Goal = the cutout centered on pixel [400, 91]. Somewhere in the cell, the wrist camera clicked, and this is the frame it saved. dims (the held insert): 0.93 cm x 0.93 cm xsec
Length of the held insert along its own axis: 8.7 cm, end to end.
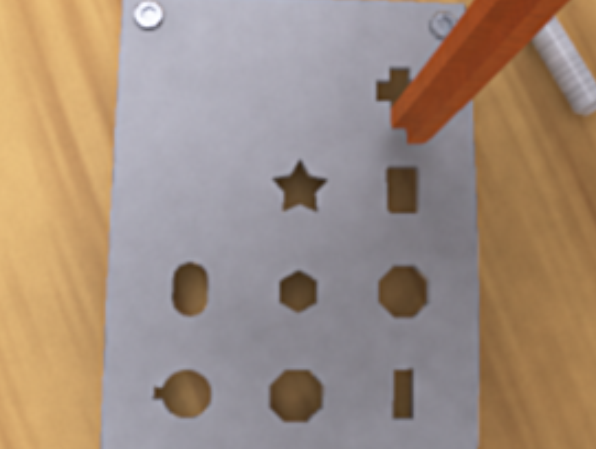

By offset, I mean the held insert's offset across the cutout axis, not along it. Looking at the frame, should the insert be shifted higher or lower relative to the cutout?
Higher
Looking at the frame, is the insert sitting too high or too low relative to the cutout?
Too low
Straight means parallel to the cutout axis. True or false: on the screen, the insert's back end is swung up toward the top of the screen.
True
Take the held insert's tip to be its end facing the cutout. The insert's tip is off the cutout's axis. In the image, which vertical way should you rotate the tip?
Up
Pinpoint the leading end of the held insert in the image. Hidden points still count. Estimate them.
(414, 120)
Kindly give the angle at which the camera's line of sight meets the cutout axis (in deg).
20.9
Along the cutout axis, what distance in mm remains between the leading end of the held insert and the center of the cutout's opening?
10.5 mm
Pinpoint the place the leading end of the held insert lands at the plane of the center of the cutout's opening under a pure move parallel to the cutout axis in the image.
(400, 132)
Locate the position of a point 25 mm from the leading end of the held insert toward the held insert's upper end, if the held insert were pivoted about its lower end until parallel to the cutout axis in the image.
(453, 81)
